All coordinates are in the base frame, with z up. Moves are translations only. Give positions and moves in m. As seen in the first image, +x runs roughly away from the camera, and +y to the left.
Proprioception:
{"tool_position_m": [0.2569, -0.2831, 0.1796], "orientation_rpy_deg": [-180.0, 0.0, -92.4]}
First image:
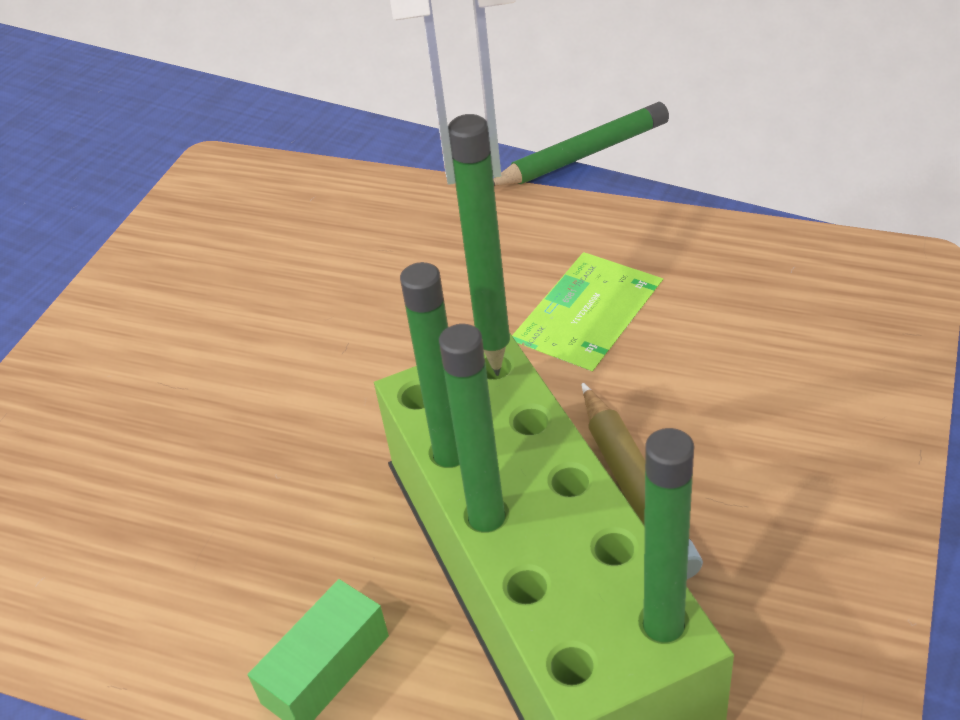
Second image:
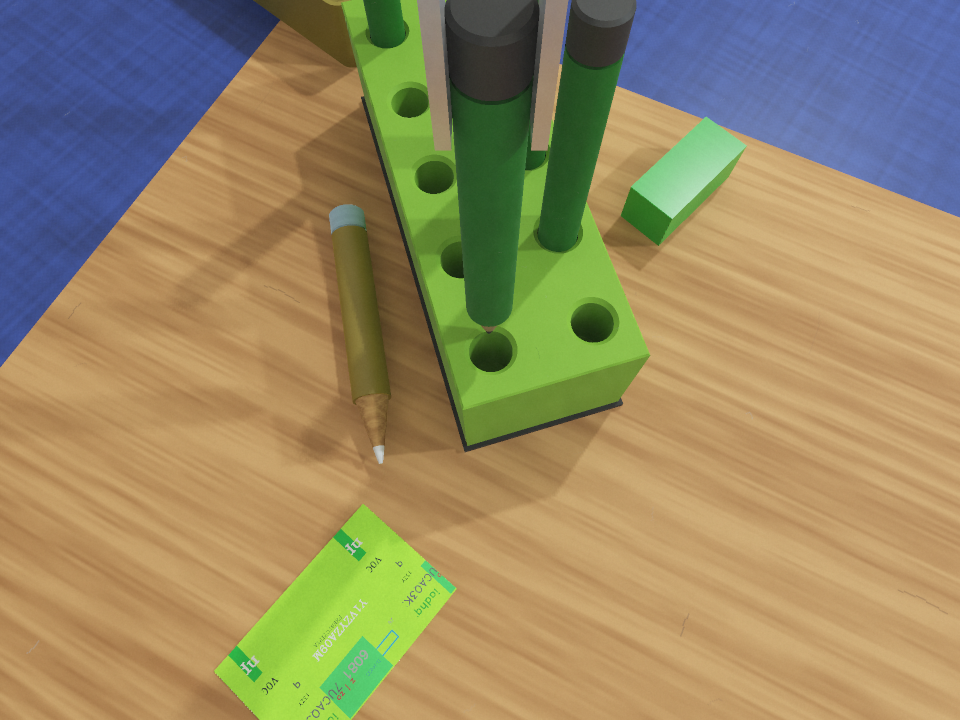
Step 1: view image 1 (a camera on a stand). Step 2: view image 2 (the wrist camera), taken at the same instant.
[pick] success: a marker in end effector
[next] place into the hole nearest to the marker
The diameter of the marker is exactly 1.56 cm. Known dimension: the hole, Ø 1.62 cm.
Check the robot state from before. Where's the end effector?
[0.2569, -0.2831, 0.1796]

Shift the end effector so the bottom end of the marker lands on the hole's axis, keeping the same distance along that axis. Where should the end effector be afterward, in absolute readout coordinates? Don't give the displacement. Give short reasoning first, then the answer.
Now at [0.2569, -0.2831, 0.1796]
Move by [0.0070, 0.0003, 0.0000]
x: 0.2569 + 0.0070 = 0.2639
y: -0.2831 + 0.0003 = -0.2828
z: 0.1796 + 0.0000 = 0.1796
Final answer: [0.2639, -0.2828, 0.1796]

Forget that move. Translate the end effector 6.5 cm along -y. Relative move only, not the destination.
[0.0000, -0.0650, 0.0000]

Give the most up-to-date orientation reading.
[-180.0, 0.0, -92.4]
